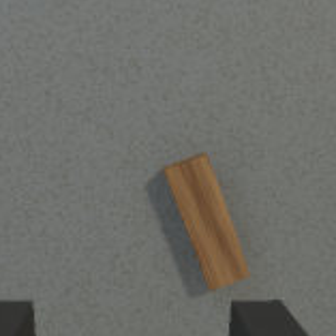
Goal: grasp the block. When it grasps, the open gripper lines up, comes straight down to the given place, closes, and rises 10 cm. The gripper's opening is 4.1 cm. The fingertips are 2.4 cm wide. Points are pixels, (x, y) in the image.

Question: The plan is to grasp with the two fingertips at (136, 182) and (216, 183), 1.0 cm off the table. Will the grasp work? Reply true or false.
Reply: false
